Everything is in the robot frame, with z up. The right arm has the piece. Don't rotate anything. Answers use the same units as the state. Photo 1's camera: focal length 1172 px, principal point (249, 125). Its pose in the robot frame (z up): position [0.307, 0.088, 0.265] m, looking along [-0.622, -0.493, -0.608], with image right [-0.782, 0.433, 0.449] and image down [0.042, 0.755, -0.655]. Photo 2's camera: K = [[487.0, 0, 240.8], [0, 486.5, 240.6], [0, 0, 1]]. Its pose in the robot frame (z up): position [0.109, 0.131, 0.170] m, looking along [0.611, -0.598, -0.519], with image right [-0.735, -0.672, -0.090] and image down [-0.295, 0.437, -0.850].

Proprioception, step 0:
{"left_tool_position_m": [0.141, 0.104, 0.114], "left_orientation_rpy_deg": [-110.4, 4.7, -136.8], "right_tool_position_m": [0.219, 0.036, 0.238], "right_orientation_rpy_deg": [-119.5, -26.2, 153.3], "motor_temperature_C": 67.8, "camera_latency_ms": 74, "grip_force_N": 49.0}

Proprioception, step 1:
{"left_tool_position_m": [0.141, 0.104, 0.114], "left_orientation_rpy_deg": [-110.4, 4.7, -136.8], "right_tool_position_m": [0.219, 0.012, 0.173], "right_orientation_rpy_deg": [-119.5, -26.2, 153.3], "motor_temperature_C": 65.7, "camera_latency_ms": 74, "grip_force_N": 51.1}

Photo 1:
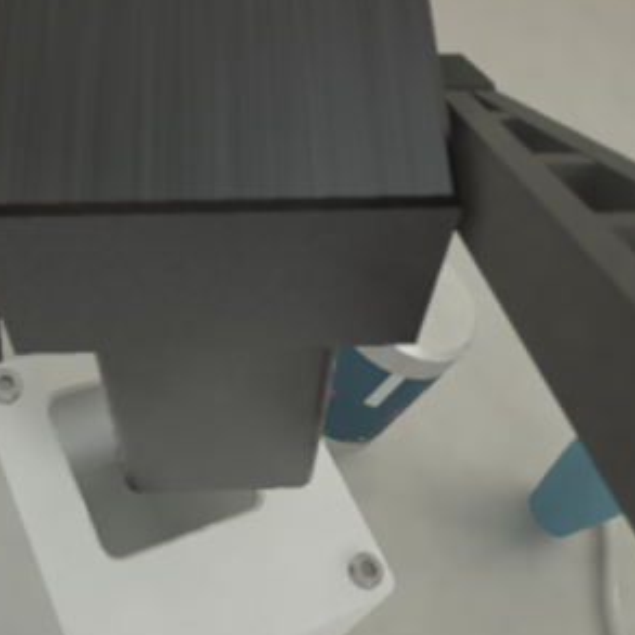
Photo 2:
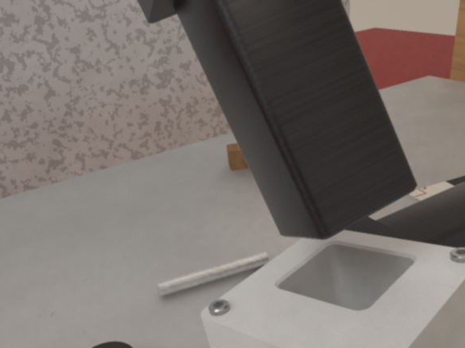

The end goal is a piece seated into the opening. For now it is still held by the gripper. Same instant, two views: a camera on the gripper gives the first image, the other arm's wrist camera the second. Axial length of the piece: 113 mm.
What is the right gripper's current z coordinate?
0.173 m

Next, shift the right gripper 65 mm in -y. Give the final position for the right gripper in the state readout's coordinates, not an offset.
[0.219, -0.053, 0.173]

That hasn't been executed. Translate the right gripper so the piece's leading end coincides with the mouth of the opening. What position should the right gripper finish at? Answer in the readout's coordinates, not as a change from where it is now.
[0.220, 0.009, 0.150]
